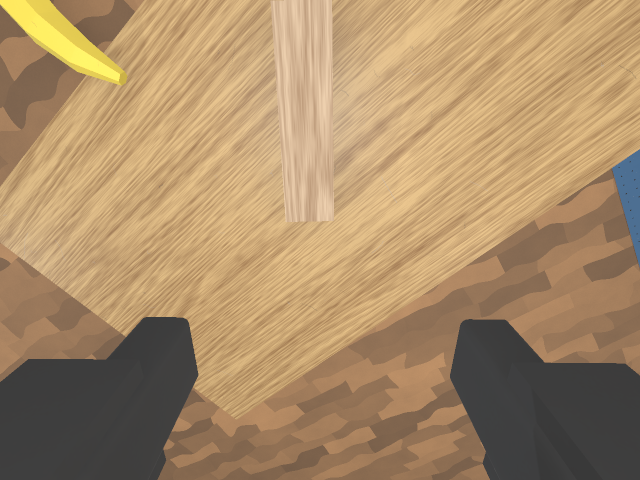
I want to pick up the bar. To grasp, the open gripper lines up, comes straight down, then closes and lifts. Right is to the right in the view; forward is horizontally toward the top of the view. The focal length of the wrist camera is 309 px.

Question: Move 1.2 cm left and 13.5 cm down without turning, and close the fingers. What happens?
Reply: The fingers miss it, and close on air.

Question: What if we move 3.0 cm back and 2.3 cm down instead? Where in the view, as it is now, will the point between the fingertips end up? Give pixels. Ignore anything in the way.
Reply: [323, 368]

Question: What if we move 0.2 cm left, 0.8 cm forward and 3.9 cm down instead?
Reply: [319, 267]
